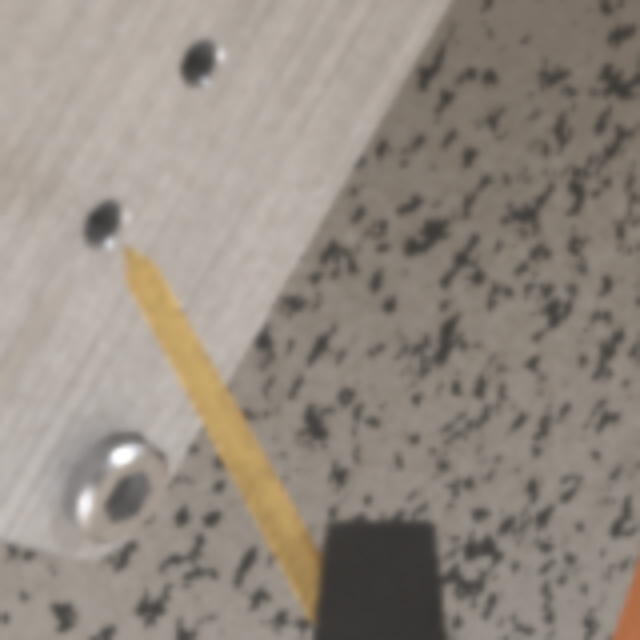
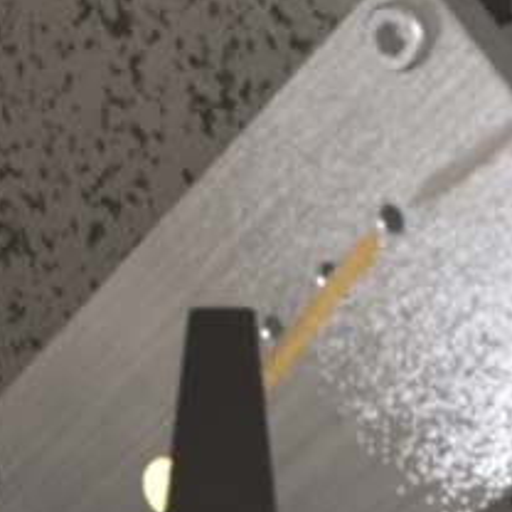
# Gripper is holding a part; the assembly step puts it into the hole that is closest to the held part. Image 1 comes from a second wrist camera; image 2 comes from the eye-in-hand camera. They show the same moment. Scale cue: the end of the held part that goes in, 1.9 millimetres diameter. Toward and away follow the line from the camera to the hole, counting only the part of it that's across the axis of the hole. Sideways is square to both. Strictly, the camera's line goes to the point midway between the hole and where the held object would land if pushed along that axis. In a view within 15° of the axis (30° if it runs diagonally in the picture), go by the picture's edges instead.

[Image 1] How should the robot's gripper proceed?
Tilt the part's back end 14° toward the top of the picture and 12° to the far side, pivoting on its tip. Shift the part 0.001 m to the far side. Then slide it straight in.
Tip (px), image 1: (126, 247)
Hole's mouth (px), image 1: (106, 224)
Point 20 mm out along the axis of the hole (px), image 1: (331, 393)
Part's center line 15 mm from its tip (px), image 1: (214, 404)
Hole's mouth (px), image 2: (390, 219)
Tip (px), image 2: (378, 232)
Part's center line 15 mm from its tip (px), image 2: (324, 299)
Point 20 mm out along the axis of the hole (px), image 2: (253, 287)
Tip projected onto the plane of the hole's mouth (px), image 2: (396, 223)
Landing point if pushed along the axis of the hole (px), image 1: (97, 225)

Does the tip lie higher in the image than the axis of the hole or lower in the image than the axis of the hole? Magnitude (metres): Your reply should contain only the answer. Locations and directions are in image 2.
0.001 m lower
